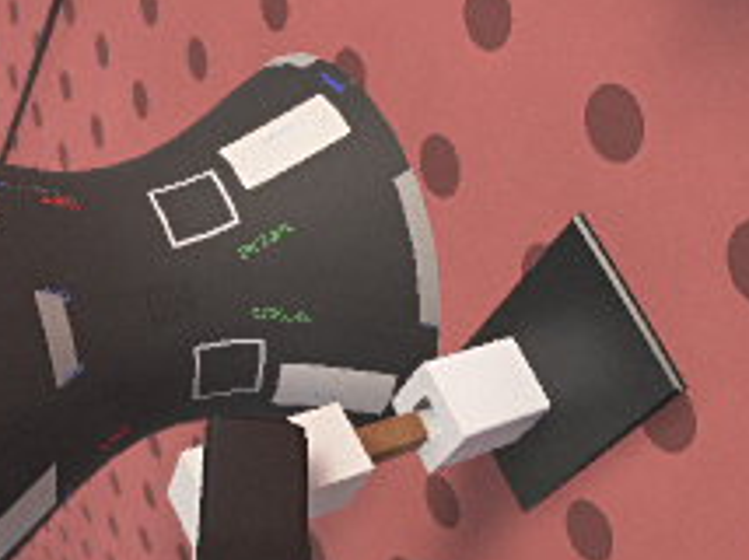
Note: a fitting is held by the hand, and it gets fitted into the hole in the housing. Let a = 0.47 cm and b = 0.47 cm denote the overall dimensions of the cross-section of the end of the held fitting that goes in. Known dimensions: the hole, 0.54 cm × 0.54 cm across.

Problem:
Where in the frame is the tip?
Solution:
(417,429)

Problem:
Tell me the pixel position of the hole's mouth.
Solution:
(426,419)

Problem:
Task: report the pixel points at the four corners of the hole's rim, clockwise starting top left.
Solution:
(425,394), (442,427), (427,442), (411,411)

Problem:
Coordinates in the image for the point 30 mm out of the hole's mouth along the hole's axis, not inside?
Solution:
(243,481)

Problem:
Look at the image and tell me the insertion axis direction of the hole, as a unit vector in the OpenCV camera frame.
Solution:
[0.86, -0.31, 0.40]

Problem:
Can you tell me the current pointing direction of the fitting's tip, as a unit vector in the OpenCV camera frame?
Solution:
[0.86, -0.31, 0.40]

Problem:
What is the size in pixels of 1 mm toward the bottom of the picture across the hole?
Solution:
6.9

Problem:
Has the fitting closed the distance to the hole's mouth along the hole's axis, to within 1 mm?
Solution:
Yes

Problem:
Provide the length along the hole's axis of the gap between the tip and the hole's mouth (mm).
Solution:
0

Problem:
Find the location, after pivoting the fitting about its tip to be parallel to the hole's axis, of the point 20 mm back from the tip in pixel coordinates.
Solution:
(300,469)

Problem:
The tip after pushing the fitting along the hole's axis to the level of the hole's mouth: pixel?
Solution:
(419,429)

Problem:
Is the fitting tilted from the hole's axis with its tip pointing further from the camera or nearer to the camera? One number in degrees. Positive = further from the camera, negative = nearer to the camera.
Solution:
0

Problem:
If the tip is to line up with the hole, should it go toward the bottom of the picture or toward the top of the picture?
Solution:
Up

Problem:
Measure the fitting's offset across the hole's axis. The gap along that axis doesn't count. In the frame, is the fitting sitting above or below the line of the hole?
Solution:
Below

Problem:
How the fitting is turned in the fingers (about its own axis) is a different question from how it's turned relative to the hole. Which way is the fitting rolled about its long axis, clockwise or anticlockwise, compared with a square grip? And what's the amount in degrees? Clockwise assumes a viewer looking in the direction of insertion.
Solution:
Unclear from this view: somewhere between 36 degrees clockwise and 11 degrees anticlockwise. I'd look again from closer, or from another side.

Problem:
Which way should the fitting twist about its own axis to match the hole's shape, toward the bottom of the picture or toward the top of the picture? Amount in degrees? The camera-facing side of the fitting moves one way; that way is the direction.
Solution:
Hard to tell from this view: somewhere between 11 degrees up and 36 degrees down. I'd look again from closer, or from another side.

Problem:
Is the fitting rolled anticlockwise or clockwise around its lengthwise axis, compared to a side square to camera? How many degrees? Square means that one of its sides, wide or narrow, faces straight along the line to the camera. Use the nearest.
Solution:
Unclear from this view: somewhere between 4 degrees clockwise and 43 degrees anticlockwise. I'd look again from closer, or from another side.

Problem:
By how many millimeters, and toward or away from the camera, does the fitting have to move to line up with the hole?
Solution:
3 mm toward the camera.

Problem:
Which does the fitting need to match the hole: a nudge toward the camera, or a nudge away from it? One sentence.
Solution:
It needs a nudge toward the camera.
